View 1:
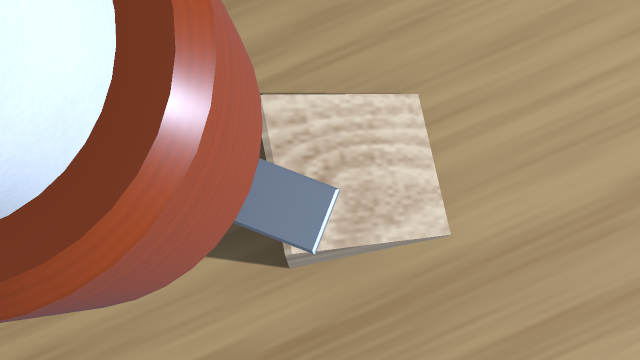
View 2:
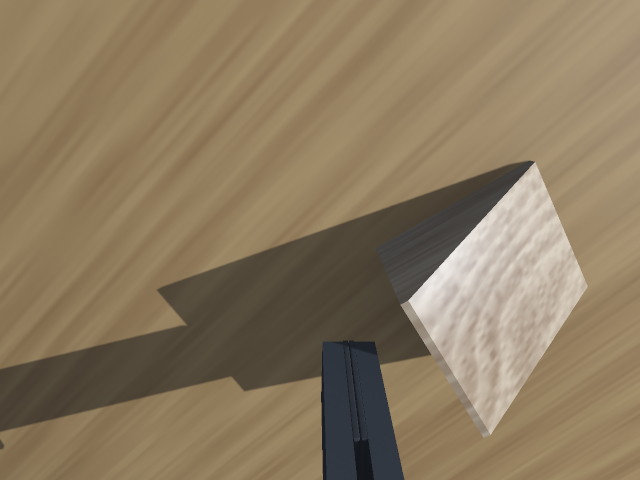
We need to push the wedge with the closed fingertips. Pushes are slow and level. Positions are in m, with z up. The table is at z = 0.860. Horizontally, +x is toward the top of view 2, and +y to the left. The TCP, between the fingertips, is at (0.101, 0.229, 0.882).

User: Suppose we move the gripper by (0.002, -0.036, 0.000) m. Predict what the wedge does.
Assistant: It slides, and turns counterclockwise by about 20° (seen from above).

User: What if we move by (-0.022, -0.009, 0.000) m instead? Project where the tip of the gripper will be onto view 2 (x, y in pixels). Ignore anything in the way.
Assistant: (374, 427)

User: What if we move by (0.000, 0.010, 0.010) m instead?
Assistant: (310, 394)
